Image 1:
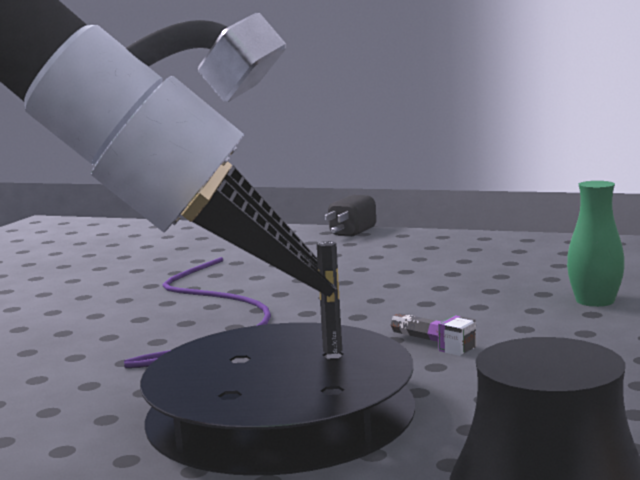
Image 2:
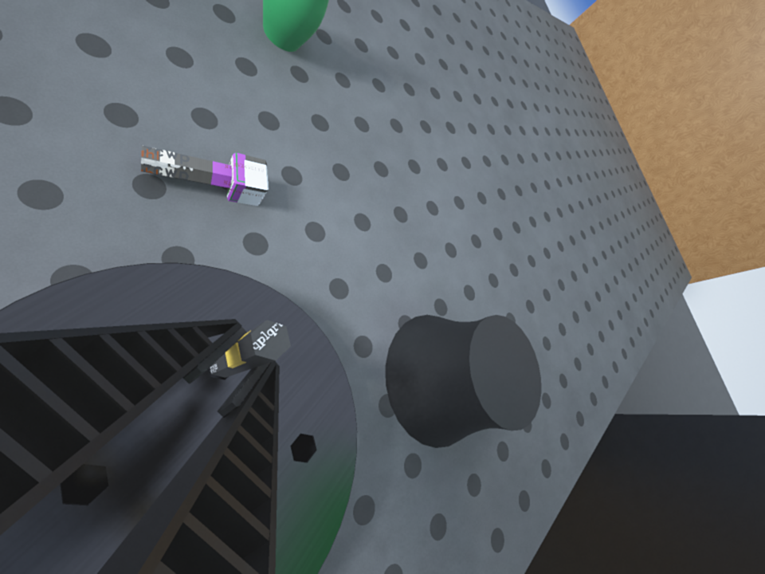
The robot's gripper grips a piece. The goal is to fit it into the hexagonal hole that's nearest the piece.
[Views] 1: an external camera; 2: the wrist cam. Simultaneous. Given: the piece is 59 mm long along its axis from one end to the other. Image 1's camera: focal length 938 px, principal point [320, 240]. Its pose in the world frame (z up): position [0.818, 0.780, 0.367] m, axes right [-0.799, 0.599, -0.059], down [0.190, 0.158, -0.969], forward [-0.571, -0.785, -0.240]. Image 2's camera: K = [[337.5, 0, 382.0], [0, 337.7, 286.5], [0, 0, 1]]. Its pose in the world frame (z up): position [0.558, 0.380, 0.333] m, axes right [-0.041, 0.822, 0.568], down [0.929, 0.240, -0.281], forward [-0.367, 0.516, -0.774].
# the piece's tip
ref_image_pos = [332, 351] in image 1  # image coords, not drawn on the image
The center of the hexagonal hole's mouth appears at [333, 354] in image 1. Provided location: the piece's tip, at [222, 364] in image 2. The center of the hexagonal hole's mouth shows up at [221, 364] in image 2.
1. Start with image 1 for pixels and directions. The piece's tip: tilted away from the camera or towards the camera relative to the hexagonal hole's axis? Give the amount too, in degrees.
0 deg
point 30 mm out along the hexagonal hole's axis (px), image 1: [329, 300]
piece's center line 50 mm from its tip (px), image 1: [327, 260]
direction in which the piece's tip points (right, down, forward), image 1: [0.06, 0.97, 0.24]
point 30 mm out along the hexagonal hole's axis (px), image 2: [240, 355]
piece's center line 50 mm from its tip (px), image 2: [260, 345]
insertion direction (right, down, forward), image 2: [-0.57, 0.28, 0.77]
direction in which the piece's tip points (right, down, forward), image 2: [-0.57, 0.28, 0.77]
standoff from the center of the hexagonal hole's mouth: 2 mm
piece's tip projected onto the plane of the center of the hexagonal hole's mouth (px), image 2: [221, 364]
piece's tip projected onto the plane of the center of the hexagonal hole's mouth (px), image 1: [332, 354]
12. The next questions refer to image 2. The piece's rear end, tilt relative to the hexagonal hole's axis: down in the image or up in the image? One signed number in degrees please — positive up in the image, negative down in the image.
0
